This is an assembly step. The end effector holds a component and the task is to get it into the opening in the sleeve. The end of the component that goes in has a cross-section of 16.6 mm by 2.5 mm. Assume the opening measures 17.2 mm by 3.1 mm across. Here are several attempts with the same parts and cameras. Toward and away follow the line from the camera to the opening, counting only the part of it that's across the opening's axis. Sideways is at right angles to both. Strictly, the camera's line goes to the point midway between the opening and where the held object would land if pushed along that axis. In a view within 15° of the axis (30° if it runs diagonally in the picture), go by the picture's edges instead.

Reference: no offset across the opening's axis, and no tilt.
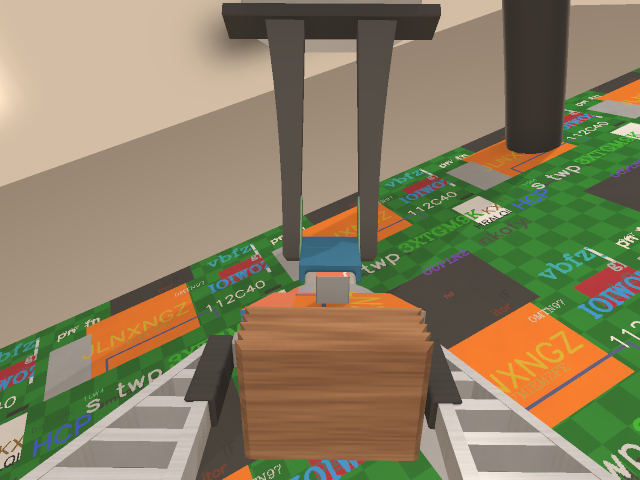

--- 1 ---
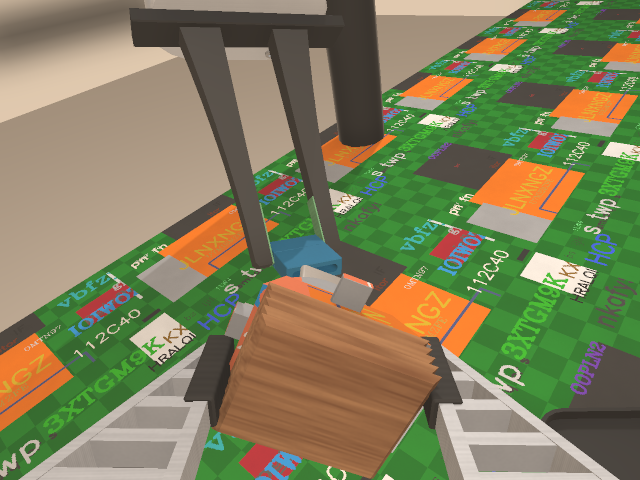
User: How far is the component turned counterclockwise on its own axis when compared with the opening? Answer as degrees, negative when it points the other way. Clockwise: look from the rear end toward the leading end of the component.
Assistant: -23

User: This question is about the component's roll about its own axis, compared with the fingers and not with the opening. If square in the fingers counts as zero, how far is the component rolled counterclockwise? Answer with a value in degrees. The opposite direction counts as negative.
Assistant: -23

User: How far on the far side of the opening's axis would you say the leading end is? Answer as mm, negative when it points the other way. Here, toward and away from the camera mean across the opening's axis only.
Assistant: -2.0

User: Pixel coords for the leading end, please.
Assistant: (323, 275)

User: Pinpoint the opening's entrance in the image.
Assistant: (315, 271)

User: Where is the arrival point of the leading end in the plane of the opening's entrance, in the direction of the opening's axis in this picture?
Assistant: (314, 265)
